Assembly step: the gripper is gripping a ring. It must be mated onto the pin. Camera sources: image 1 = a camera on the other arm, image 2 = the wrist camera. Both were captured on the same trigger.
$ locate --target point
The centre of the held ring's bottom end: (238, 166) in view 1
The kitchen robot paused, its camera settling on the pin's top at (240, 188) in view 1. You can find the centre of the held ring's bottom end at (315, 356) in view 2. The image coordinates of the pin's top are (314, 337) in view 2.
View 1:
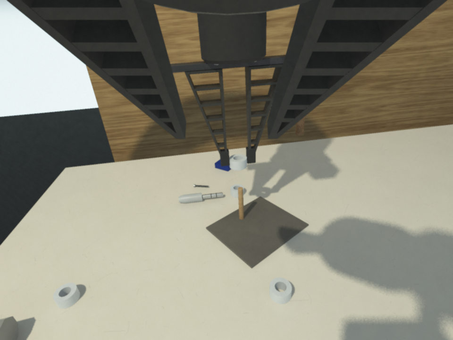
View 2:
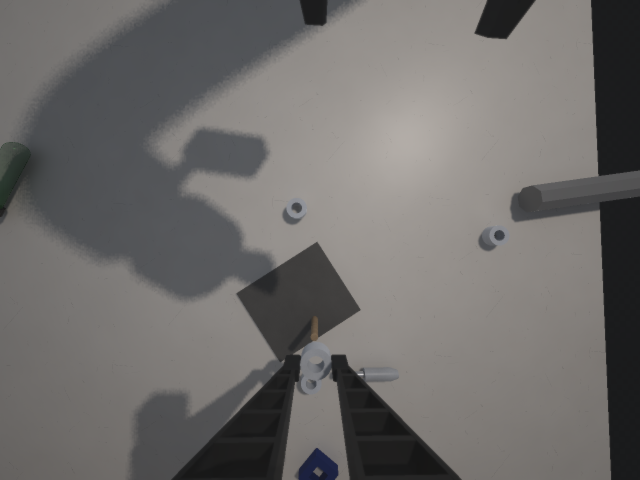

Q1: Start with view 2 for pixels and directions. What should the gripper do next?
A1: It's lined up and straight, so guide it straight on.
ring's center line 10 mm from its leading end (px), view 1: (238, 158)
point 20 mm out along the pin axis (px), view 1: (239, 173)
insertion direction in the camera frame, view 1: [0.06, 0.87, 0.49]
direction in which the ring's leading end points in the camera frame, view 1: [0.06, 0.87, 0.48]
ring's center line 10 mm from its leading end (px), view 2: (315, 364)
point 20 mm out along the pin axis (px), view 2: (314, 348)
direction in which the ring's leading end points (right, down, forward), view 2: [-0.02, 0.01, 1.00]
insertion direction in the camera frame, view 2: [-0.02, 0.02, 1.00]
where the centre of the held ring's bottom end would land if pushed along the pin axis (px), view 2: (316, 338)
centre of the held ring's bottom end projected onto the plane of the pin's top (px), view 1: (239, 187)
